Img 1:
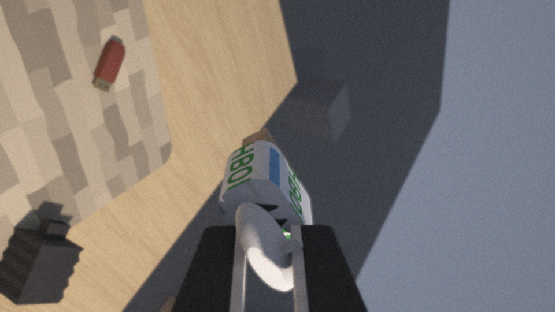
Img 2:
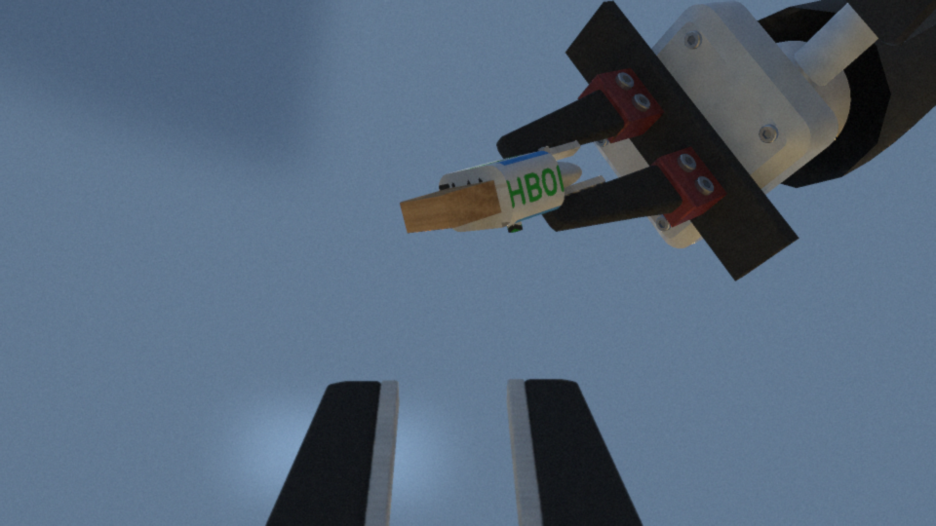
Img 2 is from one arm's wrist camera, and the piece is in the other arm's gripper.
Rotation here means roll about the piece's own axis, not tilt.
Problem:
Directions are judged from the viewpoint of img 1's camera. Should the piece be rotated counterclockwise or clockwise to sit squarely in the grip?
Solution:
Clockwise
